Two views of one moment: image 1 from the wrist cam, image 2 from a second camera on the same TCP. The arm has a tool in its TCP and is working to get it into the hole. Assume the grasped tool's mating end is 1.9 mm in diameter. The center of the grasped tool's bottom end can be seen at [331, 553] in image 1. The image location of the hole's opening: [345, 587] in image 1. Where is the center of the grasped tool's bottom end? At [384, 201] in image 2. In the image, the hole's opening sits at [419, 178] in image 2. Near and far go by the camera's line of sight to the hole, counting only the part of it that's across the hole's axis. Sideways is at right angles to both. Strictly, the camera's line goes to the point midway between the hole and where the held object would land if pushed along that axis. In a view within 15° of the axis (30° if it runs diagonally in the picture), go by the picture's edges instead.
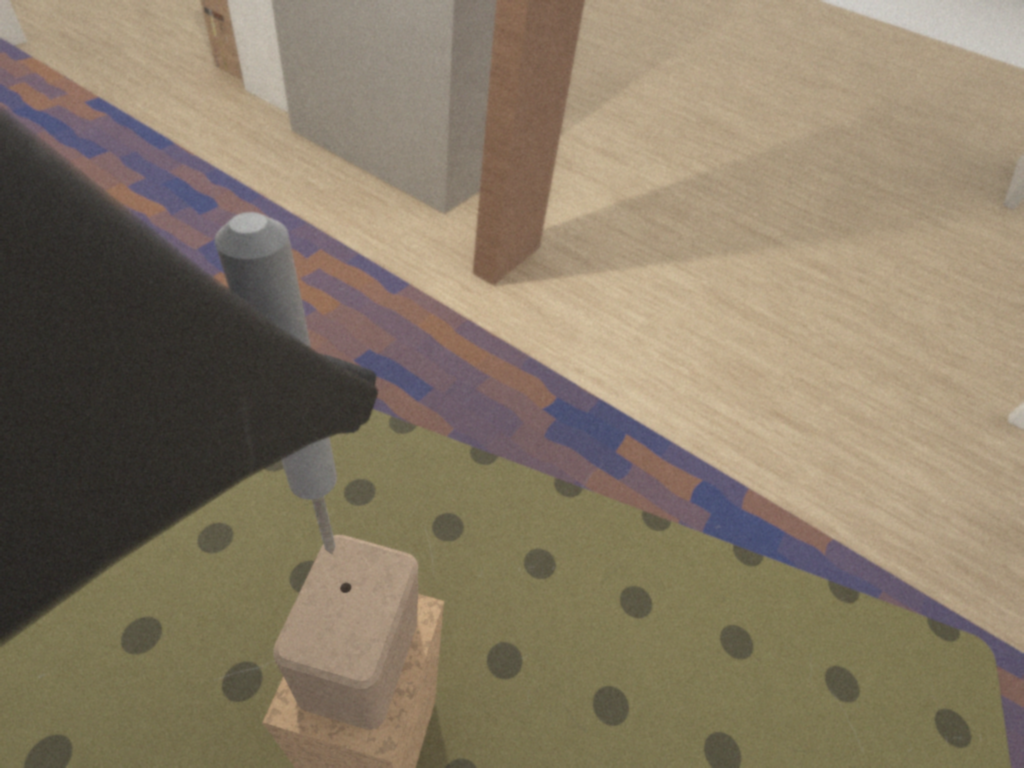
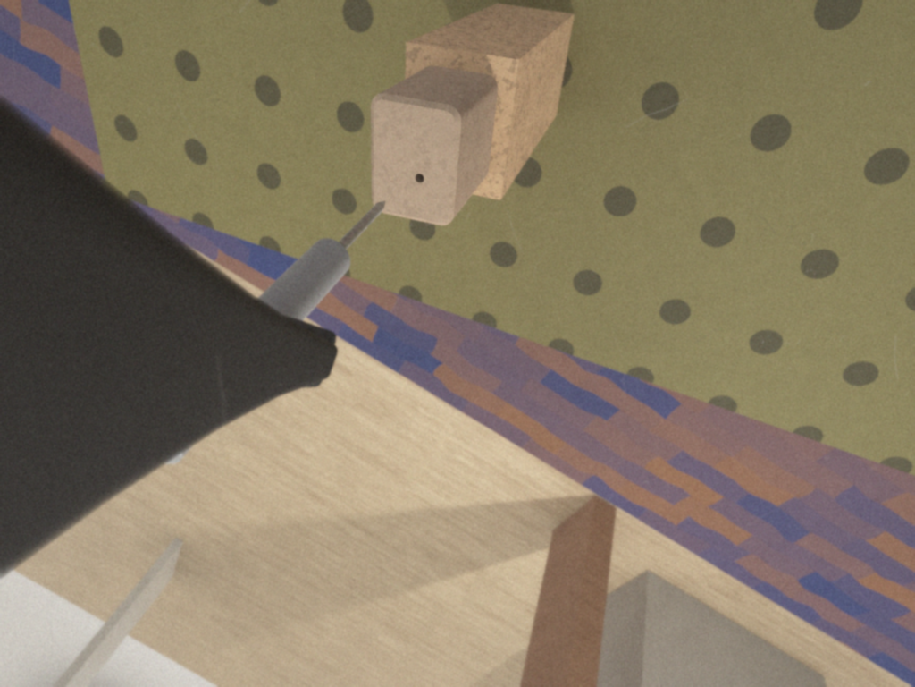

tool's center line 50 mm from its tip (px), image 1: [283, 361]
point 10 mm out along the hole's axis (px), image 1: [341, 566]
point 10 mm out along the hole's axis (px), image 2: [403, 193]
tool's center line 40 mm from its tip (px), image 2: [283, 306]
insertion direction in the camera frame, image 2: [0.30, -0.56, 0.77]
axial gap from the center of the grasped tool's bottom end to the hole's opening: 20.0 mm
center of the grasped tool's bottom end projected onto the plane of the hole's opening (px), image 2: [419, 168]
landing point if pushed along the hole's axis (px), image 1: [341, 598]
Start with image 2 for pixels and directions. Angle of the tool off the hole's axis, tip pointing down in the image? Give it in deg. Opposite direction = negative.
-1
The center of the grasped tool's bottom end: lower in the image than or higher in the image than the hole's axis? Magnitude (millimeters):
higher, 2.2 mm
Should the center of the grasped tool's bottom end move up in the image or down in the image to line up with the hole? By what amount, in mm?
down, 2.2 mm
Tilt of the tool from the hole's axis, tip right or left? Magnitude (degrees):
left, 1 degree
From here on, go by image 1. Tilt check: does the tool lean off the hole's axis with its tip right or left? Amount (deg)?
right, 1 degree
